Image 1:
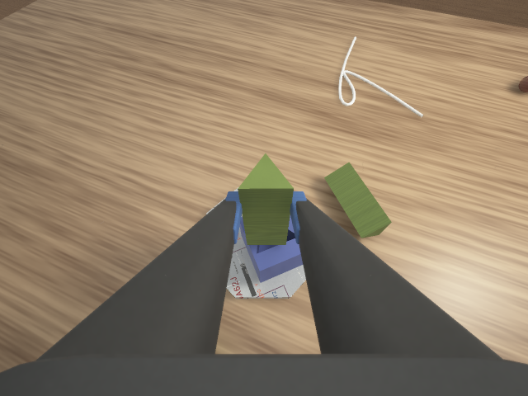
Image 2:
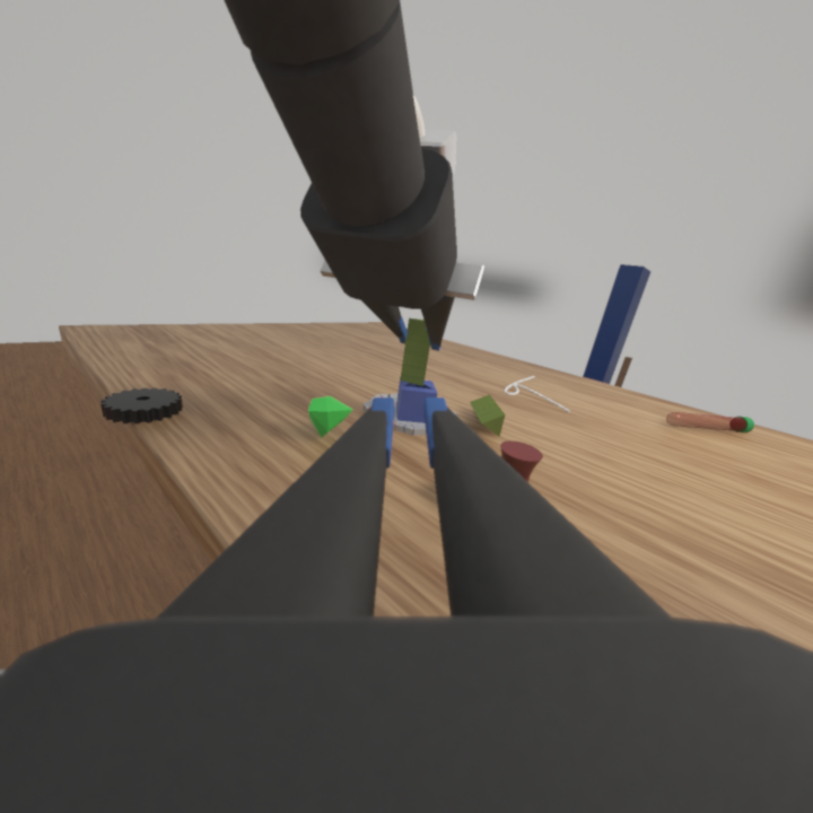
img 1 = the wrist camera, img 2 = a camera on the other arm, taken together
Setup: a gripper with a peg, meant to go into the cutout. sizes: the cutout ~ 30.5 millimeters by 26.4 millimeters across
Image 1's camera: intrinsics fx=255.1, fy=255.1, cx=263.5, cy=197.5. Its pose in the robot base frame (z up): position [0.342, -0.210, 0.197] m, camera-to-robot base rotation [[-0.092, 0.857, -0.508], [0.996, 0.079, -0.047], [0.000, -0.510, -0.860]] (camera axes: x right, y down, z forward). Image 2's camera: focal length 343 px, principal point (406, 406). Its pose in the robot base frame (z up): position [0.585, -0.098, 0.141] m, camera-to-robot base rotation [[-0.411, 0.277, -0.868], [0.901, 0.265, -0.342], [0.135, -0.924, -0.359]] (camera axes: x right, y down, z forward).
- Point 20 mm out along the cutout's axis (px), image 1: (273, 220)
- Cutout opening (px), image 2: (417, 384)
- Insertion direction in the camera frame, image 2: [-0.14, 0.92, 0.36]

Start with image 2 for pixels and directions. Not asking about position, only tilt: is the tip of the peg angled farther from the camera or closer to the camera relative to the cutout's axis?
Closer

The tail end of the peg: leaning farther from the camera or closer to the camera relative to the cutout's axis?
Farther
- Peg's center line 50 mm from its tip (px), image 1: (265, 189)
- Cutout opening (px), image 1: (272, 233)
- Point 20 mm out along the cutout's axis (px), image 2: (420, 365)
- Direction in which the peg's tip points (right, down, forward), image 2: [-0.14, 0.94, 0.30]
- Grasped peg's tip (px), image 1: (266, 234)
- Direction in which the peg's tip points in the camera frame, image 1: [0.01, 0.56, 0.83]

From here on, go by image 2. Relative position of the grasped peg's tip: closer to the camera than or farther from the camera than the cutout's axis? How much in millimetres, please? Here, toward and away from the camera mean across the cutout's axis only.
Closer, 1 mm
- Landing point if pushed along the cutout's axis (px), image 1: (266, 236)
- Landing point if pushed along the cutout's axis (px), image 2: (413, 384)
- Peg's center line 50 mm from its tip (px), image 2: (421, 331)

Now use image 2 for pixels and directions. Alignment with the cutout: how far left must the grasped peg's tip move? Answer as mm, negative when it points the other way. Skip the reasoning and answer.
-5

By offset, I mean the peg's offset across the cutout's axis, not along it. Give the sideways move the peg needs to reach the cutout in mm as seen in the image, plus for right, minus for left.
+5 mm
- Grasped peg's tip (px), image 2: (413, 382)

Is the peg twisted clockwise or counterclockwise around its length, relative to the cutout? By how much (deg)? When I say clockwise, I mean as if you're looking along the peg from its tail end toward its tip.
Clockwise, 23°

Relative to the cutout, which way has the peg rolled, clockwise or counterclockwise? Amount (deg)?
Clockwise, 23°
